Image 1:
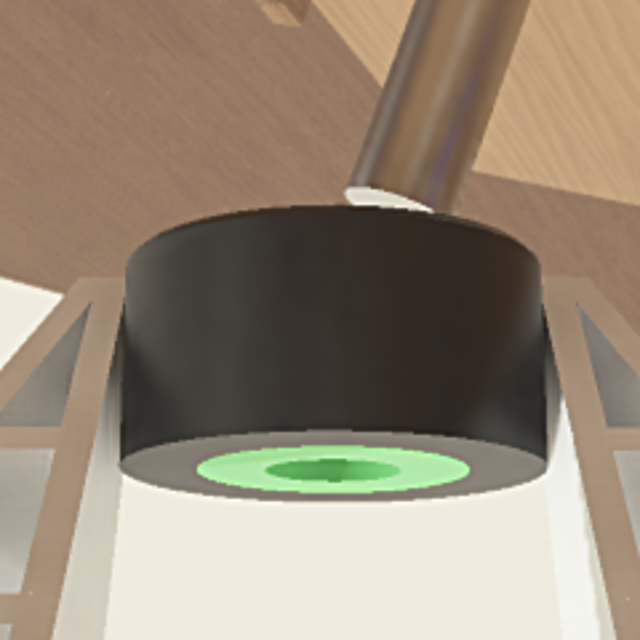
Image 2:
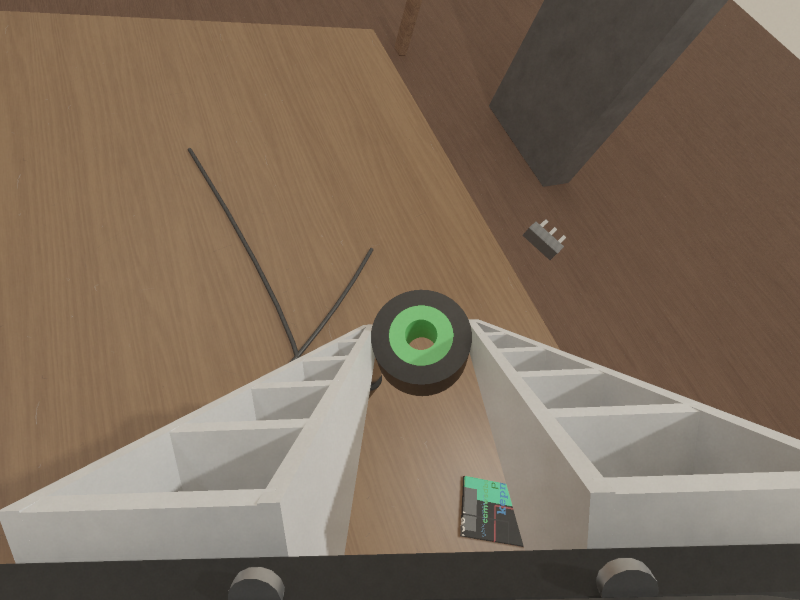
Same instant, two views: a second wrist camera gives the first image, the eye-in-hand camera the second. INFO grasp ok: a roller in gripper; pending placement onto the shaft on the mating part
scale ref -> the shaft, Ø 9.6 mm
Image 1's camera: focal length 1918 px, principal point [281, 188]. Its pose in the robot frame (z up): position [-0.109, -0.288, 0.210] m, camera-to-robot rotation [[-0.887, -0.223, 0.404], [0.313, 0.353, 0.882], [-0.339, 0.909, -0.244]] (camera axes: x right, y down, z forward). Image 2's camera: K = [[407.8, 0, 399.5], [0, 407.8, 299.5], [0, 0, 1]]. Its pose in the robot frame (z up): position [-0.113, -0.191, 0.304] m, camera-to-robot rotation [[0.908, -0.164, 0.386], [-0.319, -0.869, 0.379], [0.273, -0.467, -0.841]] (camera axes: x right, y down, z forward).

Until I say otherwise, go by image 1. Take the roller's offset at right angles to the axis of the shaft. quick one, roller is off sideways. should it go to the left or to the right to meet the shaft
to the right
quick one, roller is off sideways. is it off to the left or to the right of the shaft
to the left
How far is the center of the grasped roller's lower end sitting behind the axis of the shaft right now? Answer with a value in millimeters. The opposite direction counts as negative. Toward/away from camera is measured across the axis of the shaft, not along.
-15
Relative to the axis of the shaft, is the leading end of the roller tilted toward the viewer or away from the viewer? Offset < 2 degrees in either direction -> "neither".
away
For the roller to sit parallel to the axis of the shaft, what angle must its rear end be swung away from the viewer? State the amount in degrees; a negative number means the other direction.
4
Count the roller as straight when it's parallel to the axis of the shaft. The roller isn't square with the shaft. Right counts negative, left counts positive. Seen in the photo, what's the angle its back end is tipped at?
-19°
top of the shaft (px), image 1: [398, 211]
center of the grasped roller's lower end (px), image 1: [332, 263]
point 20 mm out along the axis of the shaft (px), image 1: [319, 431]
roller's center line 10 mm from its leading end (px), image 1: [332, 391]
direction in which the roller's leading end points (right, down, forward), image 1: [0.01, -0.95, 0.31]
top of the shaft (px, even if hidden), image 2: [405, 322]
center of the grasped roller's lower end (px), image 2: [421, 351]
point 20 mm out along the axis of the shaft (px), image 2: [422, 297]
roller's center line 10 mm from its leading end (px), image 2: [421, 341]
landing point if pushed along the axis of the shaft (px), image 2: [413, 360]
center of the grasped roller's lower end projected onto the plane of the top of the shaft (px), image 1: [373, 150]
